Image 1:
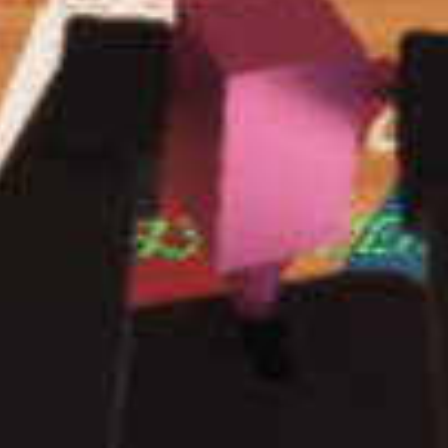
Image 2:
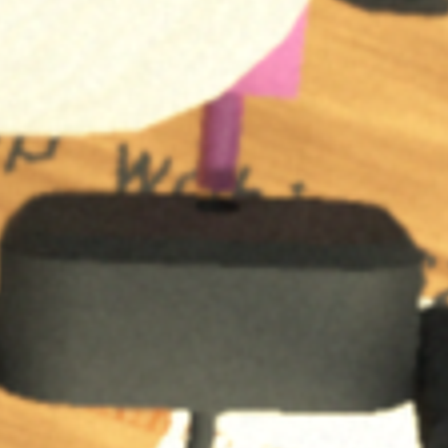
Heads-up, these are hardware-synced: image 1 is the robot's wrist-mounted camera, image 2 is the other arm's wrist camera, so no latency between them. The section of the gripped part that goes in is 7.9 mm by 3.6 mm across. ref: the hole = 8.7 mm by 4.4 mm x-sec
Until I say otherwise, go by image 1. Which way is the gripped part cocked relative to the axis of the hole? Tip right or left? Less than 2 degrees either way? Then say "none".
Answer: none
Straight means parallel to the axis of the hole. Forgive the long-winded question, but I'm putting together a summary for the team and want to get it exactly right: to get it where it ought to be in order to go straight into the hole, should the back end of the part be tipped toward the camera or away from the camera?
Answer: Toward
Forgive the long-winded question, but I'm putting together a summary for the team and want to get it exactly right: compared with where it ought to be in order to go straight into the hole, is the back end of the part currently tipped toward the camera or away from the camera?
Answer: Away
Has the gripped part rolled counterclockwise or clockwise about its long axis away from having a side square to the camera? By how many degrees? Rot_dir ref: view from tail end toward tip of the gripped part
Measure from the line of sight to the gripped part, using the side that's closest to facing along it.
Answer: Counterclockwise, 25 degrees
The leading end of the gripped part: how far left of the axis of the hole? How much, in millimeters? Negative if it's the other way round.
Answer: +2
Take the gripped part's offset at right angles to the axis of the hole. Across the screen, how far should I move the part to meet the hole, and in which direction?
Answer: 2 mm to the right
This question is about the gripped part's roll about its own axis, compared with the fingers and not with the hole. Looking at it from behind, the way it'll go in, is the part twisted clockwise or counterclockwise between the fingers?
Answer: counterclockwise
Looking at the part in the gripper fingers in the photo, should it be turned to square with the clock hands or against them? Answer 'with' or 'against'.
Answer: with
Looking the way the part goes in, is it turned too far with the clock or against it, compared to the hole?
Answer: Against it
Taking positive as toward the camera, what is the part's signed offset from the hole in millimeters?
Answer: -6 mm
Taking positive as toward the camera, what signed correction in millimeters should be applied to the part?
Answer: +6 mm
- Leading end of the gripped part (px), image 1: [249, 293]
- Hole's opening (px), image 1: [267, 346]
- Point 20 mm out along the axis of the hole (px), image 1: [275, 203]
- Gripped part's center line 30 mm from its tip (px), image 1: [267, 39]
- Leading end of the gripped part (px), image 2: [214, 189]
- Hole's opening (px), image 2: [217, 205]
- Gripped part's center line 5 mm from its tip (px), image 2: [219, 141]
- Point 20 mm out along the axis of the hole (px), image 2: [228, 2]
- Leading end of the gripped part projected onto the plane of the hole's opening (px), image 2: [214, 194]
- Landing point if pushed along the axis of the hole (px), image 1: [248, 296]
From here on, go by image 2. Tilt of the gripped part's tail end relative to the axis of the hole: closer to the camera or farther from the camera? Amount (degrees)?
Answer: Farther, 7 degrees
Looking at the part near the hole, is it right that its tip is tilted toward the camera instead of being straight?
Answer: Yes
